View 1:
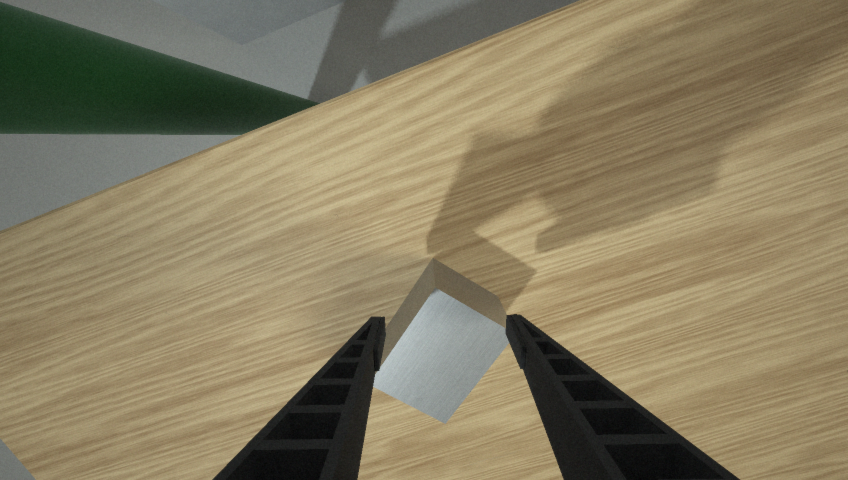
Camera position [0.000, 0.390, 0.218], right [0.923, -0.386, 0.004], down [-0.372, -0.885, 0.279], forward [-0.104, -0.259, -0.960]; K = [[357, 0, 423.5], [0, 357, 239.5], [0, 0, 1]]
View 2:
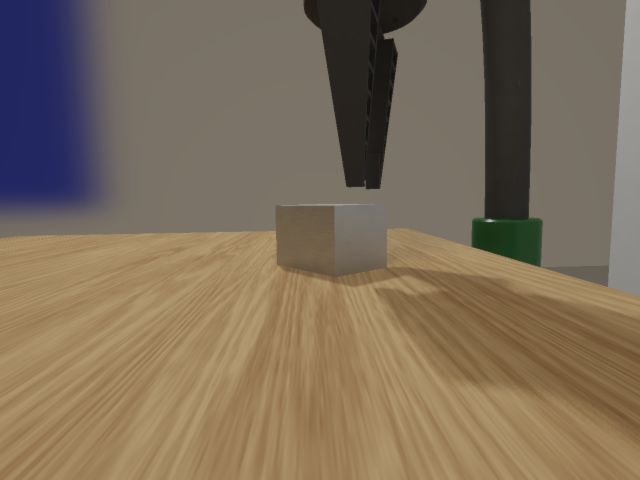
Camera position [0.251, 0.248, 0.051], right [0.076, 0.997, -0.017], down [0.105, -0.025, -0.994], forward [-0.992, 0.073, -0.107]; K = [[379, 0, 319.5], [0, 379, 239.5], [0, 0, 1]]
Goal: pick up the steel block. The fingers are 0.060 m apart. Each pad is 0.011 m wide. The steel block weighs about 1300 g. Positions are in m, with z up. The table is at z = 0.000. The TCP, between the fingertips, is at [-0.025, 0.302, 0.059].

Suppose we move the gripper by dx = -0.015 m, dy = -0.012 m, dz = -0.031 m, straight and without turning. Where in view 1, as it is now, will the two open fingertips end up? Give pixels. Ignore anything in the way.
[376, 324] and [476, 322]

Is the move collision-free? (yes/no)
no

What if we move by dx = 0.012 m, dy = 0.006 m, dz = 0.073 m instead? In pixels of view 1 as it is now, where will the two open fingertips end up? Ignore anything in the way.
[388, 420] and [591, 417]

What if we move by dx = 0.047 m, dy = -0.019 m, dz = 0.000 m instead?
[486, 324] and [607, 322]

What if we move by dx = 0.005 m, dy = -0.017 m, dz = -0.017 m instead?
[408, 332] and [516, 331]

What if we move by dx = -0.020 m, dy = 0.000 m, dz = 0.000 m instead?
[349, 339] and [468, 337]
